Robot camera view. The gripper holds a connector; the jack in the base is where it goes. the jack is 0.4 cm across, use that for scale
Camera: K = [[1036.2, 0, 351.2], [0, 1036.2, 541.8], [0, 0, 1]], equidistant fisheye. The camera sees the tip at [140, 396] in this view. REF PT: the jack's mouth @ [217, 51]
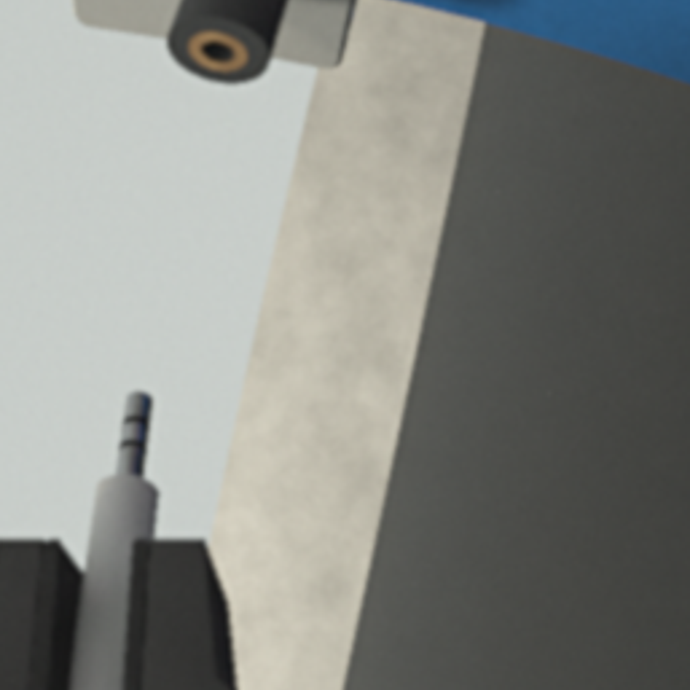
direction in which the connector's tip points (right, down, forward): [0.00, -0.88, 0.48]

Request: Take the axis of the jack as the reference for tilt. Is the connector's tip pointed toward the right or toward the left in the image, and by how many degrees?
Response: Toward the left, 5°
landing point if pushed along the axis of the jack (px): [197, 191]

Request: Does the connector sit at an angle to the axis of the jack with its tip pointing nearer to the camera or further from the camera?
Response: further
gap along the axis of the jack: 31 mm
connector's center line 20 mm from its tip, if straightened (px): [102, 549]
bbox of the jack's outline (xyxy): [200, 40, 235, 62]

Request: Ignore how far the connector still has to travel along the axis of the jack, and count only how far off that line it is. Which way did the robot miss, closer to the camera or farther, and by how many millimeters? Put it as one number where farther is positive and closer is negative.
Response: +31 mm

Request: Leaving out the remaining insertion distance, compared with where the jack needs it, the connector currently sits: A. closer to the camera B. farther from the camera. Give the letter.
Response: B
